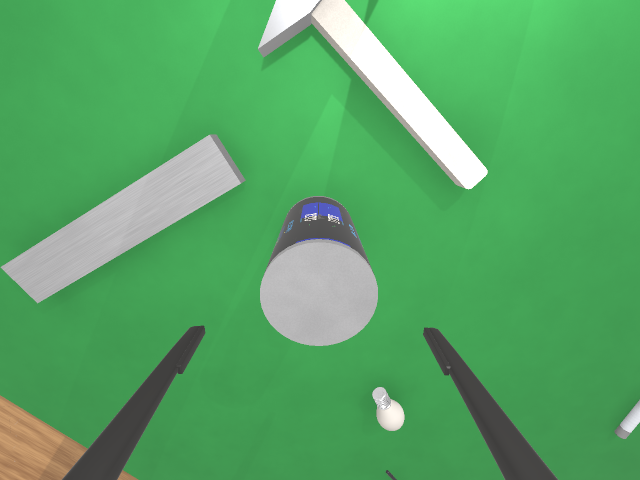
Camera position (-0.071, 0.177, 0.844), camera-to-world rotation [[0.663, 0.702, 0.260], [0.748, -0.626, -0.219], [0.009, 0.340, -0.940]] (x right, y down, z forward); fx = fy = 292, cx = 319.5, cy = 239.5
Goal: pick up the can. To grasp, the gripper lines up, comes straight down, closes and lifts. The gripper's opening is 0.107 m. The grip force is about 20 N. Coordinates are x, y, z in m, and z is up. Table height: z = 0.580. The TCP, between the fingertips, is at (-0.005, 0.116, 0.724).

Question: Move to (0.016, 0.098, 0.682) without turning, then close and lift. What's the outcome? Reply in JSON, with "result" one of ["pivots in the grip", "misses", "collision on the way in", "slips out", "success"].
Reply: {"result": "slips out"}

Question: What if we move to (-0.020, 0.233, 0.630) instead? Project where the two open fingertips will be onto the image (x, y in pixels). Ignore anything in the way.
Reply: (349, 134) and (502, 137)

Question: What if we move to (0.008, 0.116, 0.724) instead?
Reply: (225, 345) and (438, 346)
